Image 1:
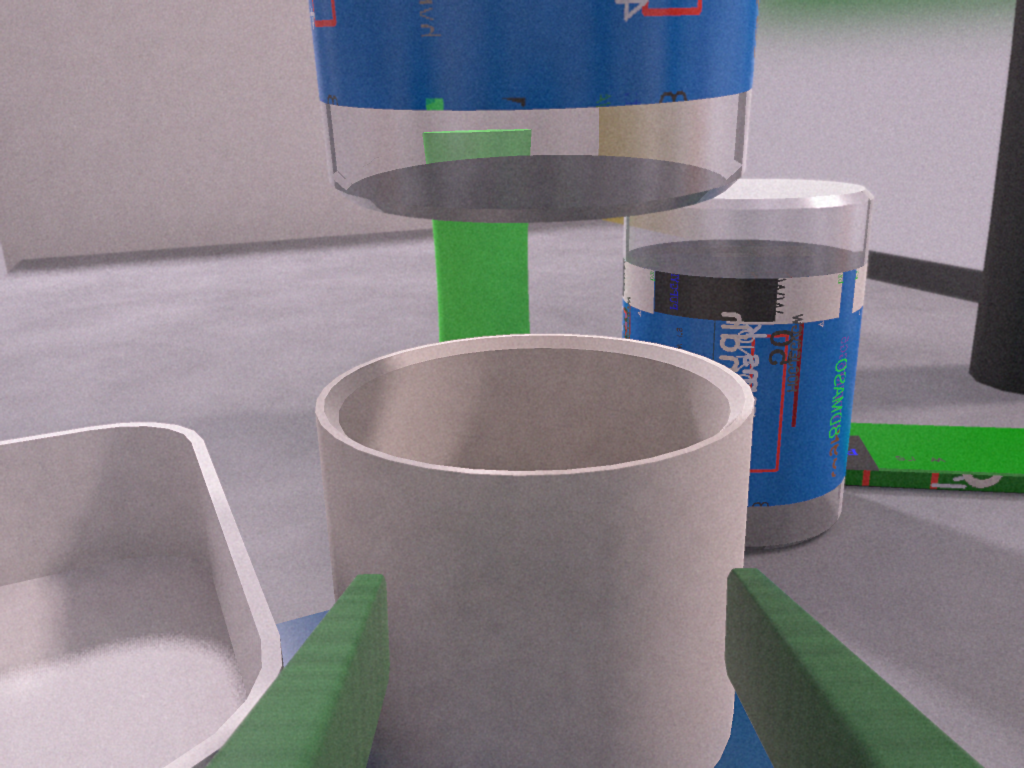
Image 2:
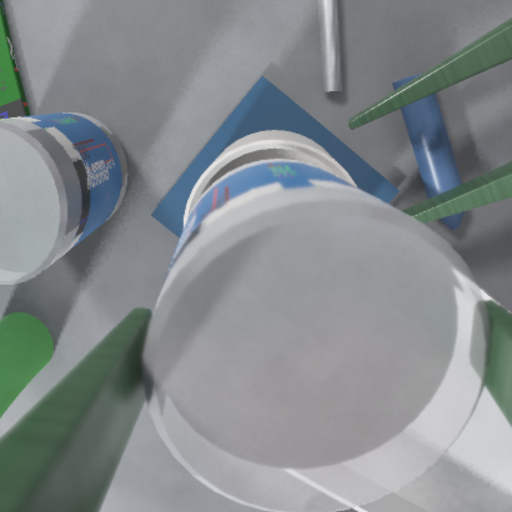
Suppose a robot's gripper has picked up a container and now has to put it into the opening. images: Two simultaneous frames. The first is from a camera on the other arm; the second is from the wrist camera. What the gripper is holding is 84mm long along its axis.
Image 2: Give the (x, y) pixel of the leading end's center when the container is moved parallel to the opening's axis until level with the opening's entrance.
(276, 229)
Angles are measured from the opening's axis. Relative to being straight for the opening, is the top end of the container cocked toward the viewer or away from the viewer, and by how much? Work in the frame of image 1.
Toward the viewer, 5°
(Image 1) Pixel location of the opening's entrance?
(532, 387)
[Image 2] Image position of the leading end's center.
(277, 254)
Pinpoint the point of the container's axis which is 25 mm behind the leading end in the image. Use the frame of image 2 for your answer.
(286, 278)
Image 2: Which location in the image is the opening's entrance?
(275, 233)
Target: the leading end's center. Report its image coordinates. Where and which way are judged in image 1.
(535, 182)
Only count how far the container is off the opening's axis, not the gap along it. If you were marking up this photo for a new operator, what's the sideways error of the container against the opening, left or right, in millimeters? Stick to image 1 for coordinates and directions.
Right, 1.0 mm
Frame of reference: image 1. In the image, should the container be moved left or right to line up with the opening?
Left
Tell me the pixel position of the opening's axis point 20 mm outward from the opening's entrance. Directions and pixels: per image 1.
(530, 261)
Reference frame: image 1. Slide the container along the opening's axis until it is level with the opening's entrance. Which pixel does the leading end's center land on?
(539, 388)
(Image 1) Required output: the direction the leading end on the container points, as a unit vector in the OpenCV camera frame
[0.03, 0.92, 0.39]
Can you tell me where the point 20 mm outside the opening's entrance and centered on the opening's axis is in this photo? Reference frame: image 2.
(276, 248)
